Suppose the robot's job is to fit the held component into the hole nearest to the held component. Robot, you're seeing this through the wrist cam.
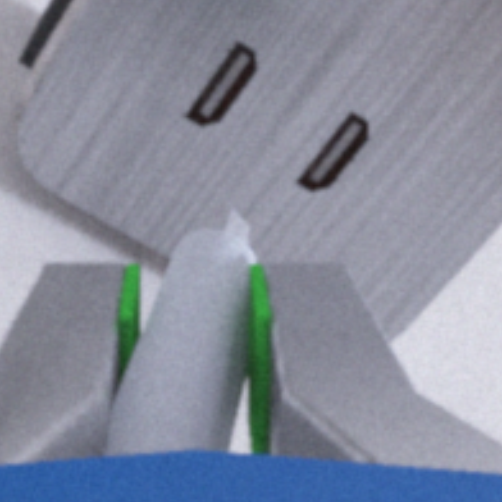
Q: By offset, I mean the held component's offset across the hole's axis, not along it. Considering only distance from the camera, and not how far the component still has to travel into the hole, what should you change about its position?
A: Move it closer to the camera
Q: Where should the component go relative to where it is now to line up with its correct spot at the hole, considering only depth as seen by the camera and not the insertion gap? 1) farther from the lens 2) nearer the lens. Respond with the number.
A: 2
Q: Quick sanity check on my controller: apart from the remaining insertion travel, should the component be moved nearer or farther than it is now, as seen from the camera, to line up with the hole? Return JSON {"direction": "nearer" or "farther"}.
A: {"direction": "nearer"}
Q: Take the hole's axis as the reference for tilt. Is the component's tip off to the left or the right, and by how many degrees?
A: The right, 8°
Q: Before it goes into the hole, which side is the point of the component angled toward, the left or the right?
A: It's angled toward the right.
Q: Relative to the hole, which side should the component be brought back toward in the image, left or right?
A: Left
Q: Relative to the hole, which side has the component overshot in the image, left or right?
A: Right
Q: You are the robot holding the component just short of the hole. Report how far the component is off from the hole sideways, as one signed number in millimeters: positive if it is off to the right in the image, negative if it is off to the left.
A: +1.6 mm
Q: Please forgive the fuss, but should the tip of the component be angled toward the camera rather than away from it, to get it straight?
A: Yes
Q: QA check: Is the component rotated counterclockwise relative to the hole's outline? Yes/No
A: Yes
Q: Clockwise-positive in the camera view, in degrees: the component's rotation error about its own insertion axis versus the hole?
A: -32°
